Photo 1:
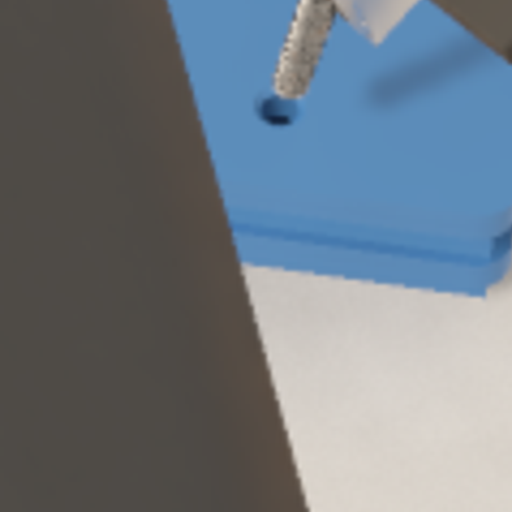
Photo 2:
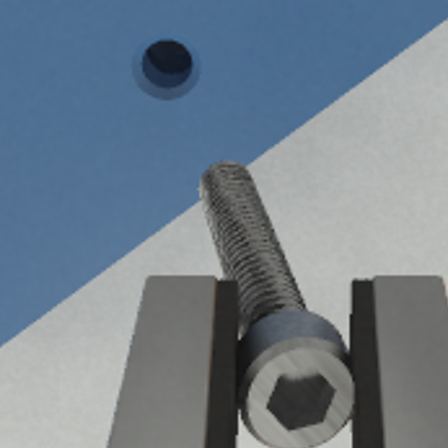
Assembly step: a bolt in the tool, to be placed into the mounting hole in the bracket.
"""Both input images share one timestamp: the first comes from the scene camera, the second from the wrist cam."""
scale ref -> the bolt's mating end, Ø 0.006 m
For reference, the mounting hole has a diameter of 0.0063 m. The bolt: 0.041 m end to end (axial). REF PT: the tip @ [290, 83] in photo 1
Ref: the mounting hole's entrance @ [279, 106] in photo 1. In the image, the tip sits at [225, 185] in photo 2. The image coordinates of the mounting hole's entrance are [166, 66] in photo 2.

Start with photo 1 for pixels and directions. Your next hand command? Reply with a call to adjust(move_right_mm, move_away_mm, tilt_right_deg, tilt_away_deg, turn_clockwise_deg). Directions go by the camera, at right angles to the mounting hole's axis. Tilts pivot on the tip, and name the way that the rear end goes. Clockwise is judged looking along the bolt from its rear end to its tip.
adjust(-1.5, 10.5, -9, 7, 0)
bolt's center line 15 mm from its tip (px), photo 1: [307, 34]
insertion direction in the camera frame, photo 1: [0.02, 0.69, 0.72]
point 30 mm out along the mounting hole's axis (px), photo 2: [134, 163]
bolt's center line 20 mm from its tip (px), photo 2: [256, 271]
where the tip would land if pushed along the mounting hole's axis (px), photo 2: [234, 119]
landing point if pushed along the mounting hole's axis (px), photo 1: [286, 159]
